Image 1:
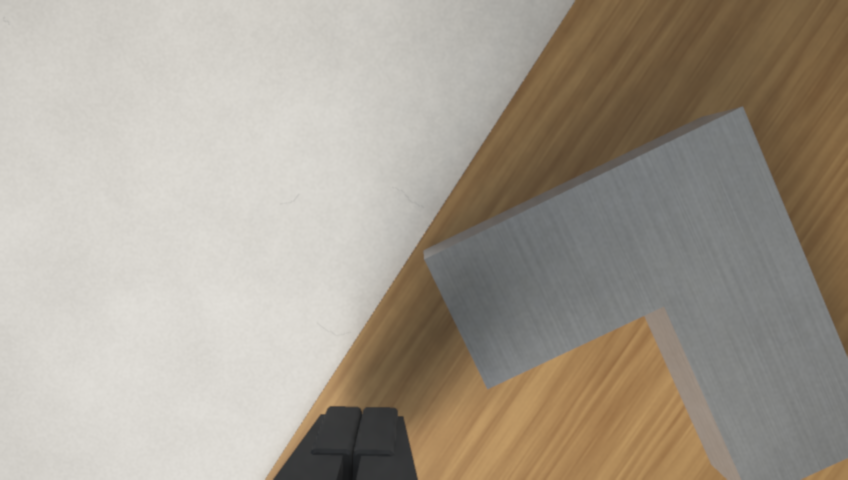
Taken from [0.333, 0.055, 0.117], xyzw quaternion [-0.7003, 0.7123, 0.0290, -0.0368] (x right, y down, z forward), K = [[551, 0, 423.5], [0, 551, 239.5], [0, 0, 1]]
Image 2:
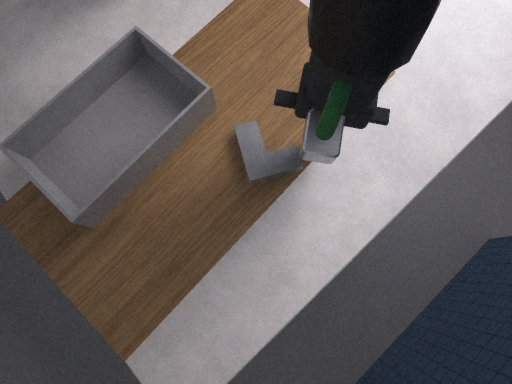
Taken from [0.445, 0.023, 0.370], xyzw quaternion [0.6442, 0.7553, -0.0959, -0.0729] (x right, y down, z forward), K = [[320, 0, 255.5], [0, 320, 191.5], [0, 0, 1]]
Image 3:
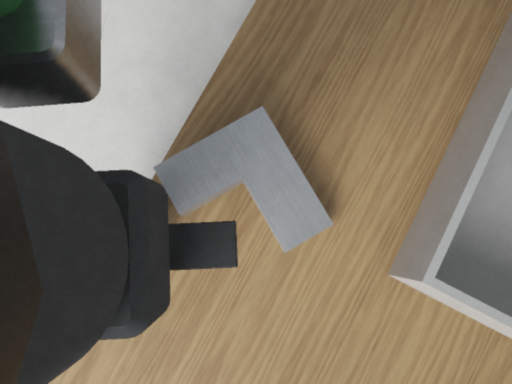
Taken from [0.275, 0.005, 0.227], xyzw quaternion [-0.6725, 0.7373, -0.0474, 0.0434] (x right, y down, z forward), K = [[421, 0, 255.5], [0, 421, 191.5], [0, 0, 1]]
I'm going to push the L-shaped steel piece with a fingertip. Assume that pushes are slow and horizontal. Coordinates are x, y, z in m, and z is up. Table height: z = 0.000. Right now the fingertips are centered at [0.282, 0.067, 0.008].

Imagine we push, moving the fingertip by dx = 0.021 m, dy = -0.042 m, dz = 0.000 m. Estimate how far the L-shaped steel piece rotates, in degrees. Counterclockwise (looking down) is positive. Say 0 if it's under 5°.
0

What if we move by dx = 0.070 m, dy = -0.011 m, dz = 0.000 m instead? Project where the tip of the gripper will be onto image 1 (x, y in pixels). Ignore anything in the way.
[411, 92]

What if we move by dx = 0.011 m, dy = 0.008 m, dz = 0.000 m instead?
[322, 386]
